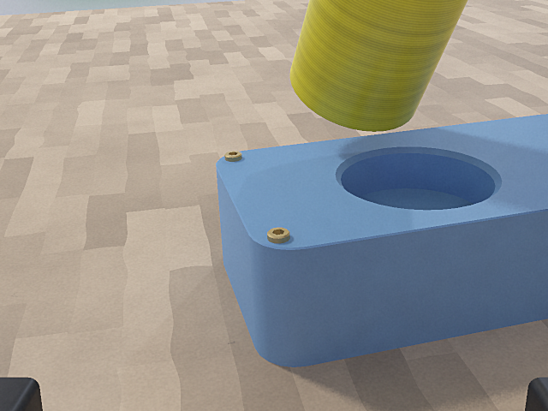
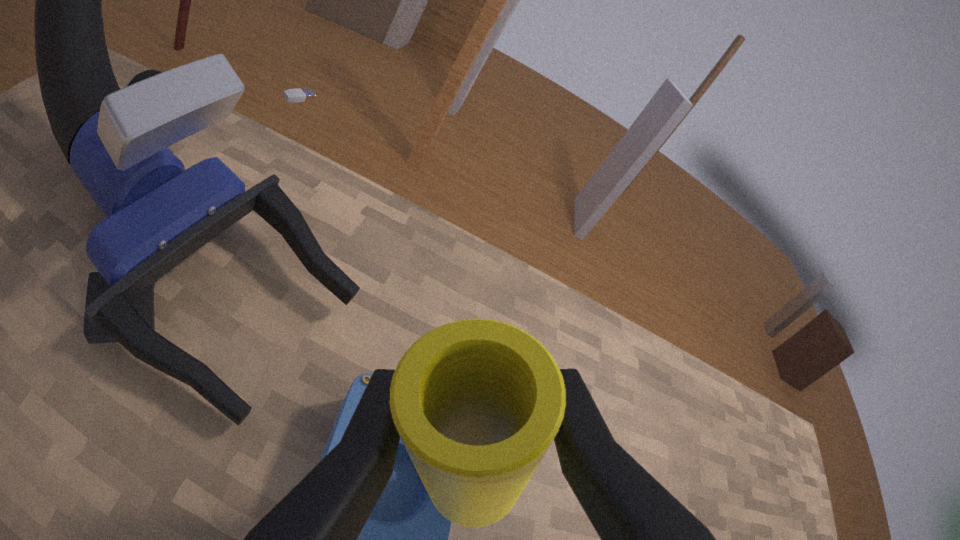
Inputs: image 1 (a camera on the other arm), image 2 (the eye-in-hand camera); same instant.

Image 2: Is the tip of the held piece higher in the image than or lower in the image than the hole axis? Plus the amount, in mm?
1.1 mm lower

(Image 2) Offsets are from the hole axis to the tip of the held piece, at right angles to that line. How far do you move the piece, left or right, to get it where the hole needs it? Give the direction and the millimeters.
33.0 mm left

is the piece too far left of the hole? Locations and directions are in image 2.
no

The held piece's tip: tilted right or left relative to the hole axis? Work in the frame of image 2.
Right

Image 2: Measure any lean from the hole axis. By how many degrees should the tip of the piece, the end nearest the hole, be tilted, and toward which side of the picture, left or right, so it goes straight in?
26° to the left

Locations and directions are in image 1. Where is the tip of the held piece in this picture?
(353, 86)

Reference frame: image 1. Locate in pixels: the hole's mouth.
(416, 174)

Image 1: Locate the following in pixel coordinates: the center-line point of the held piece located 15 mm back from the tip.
(370, 42)

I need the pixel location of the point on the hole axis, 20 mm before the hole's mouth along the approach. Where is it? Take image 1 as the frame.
(421, 96)

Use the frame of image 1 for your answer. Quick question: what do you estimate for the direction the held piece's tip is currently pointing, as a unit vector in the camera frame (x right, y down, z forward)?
[-0.20, 0.66, 0.72]

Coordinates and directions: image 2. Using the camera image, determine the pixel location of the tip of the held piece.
(474, 484)

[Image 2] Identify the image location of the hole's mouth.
(386, 478)

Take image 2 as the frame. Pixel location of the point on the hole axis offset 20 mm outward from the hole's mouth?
(401, 467)

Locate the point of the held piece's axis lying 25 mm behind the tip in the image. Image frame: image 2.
(474, 471)

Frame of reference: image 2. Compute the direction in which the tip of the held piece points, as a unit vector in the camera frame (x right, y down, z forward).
[0.00, 0.66, 0.75]

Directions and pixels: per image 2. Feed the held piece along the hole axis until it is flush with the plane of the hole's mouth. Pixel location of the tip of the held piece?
(459, 492)

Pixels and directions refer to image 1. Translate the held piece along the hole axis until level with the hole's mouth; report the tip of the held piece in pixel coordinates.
(353, 135)
